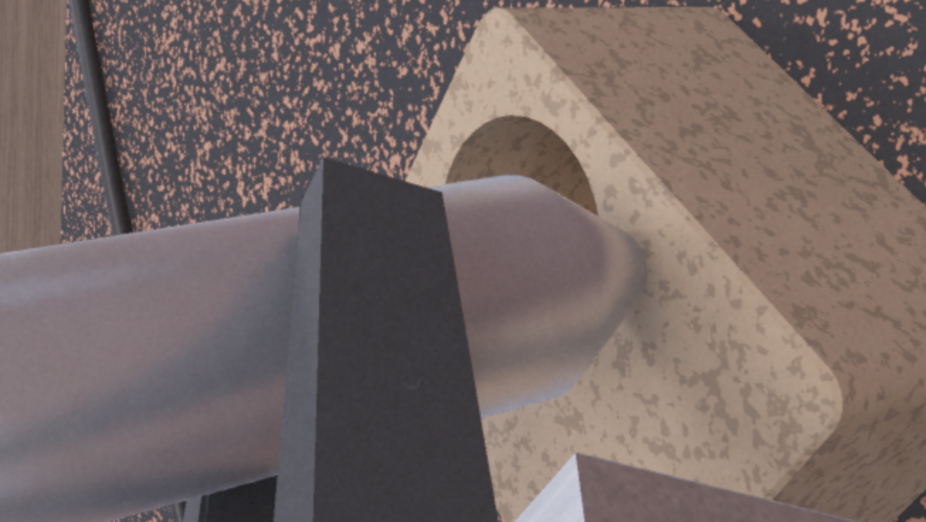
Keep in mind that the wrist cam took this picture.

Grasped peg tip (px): [618, 267]
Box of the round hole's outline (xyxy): [439, 115, 601, 354]
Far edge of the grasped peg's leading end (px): [592, 270]
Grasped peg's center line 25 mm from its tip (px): [460, 301]
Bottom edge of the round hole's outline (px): [530, 354]
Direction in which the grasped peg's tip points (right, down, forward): [0.84, -0.18, 0.52]
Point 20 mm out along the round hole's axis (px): [395, 251]
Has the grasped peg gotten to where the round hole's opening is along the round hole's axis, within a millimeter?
Yes
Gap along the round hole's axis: 0 mm
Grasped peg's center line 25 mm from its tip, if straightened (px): [461, 291]
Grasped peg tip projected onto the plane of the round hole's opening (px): [621, 267]
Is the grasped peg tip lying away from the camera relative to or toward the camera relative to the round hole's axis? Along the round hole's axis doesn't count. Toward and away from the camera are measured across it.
Toward
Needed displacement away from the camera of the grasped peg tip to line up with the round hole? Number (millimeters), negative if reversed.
+19
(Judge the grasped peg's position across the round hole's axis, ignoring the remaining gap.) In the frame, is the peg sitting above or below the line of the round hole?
Below
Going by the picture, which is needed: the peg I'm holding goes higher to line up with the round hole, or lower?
higher
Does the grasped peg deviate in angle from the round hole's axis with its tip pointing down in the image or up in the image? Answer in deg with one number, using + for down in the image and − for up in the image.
-2.6
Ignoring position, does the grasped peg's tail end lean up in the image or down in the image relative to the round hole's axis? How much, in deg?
2.6° down
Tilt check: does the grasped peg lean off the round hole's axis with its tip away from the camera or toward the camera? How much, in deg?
1.3° toward
